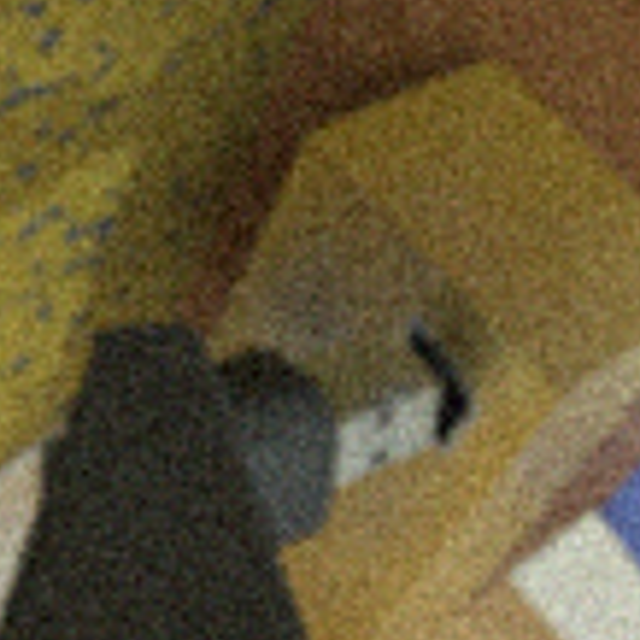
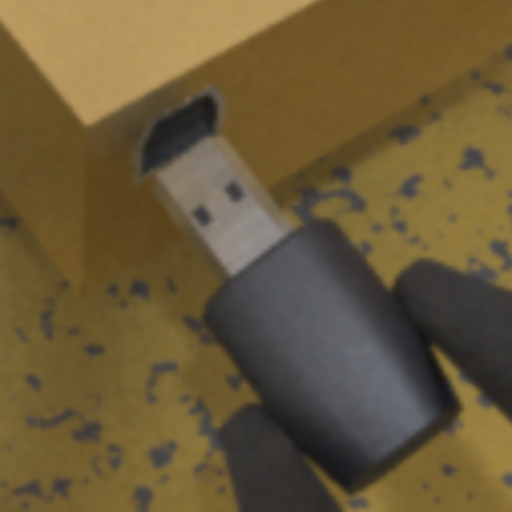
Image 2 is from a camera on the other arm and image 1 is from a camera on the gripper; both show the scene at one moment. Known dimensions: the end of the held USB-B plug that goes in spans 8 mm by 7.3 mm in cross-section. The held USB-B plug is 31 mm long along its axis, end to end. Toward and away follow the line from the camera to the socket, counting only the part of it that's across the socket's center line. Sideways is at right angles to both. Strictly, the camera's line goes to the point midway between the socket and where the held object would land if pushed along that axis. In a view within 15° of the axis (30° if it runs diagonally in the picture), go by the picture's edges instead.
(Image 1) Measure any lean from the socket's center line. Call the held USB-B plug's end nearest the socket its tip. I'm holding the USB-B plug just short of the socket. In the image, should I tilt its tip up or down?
Up

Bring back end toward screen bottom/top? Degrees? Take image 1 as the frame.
Toward screen bottom, 7°

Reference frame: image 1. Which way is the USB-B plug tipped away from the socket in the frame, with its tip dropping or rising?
dropping

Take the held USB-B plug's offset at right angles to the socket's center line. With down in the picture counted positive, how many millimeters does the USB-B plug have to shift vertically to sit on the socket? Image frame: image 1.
0.8 mm

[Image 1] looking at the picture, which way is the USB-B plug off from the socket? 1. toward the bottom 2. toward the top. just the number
2

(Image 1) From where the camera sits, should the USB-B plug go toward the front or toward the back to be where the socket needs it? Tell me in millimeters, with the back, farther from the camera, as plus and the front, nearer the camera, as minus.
+1.1 mm

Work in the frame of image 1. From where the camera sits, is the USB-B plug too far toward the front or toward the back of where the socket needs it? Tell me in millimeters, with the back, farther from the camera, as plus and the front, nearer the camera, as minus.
-1.1 mm

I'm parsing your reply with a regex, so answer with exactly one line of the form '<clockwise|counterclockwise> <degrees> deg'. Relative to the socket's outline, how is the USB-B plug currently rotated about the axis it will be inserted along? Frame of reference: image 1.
counterclockwise 23 deg

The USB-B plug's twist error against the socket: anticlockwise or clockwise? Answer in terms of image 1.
The twist error is anticlockwise.
